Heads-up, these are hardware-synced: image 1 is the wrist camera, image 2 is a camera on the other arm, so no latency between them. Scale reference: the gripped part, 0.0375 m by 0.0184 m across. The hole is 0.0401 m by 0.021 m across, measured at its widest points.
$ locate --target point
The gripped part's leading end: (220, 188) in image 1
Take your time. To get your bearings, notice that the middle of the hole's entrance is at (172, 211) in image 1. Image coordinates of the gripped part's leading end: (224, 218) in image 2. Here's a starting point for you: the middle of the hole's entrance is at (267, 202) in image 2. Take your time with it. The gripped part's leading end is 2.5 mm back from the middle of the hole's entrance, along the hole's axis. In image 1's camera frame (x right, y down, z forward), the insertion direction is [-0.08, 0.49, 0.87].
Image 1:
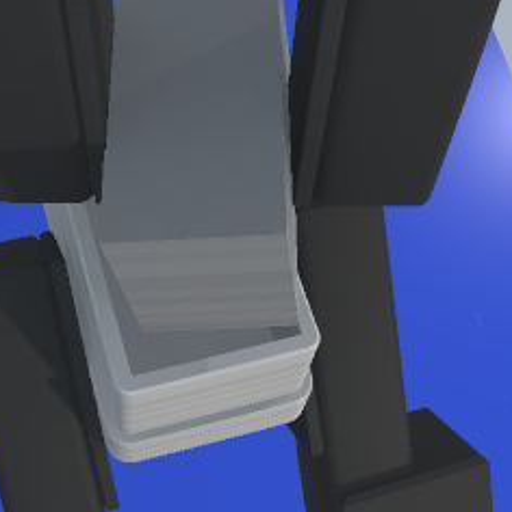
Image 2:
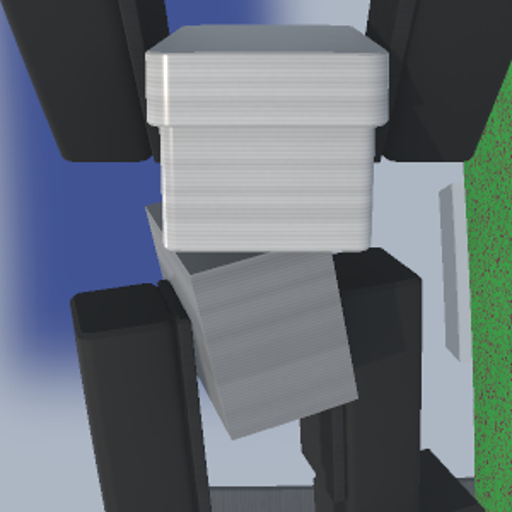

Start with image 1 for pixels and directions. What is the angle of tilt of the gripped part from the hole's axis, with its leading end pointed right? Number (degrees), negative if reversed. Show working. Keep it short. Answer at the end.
Leading end at (220, 188)
20 mm back along its center line: (199, 101)
If it were straight, that would be at (234, 96)
The difference has a component of 34.4 px left
At about 9.18 px/mm, that's 34.4 / 9.18 = 3.7 mm
Its tail end leans asin(3.7 / 20) = 11° that way, so its leading end points right
=> 11
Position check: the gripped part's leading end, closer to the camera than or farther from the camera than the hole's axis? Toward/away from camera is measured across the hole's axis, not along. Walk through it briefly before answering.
Image 1: leading end at (220, 188), hole at (172, 211)
Image 2: leading end at (224, 218), hole at (267, 202)
Let g be the gap along the axis, d the offset away from image 1's camera, and s the offset to the right in image 1
s ≈ 5.6 mm
In image 1 it looks 3.4 mm out along the axis: 0.49 g + 0.87 d - 0.04 s = 3.4
In image 2 it looks 2.3 mm out along the axis: 0.96 g - 0.25 d + 0.1 s = 2.3
Solving: g = 2.5 mm, d = 2.7 mm
=> farther
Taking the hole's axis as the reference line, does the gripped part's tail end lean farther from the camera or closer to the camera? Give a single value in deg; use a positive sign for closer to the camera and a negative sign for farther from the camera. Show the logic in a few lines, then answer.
If it were straight, the gripped part would be seen about 31° from end-on
It's seen about 29° from end-on
Its tail end leans 31 - 29 = 2° closer to the camera, so its leading end points farther from the camera
=> 2
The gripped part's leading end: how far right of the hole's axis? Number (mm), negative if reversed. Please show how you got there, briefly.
Leading end at (220, 188), hole at (172, 211)
Gap along the axis ≈ 2.5 mm
Pushed straight in, it lands at (219, 198)
Its miss has a component of 44.3 px right
Scale that way ≈ 7.94 px/mm
Offset = 44.3 / 7.94 = 5.6 mm
=> 5.6
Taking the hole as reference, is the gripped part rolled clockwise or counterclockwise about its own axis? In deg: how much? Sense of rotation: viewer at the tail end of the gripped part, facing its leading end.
clockwise, 17°
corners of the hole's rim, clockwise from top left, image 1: (57, 101), (208, 71), (302, 334), (132, 376)
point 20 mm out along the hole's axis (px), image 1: (180, 123)
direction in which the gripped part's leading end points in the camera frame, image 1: [0.11, 0.46, 0.88]
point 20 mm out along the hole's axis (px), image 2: (267, 329)
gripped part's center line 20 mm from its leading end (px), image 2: (252, 340)
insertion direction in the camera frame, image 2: [0.00, -0.97, -0.23]
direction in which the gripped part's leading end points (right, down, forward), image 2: [-0.19, -0.95, -0.25]
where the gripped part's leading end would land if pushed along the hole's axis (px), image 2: (224, 202)
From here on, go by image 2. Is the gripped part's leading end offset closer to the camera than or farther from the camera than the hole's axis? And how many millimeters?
farther, 0.6 mm
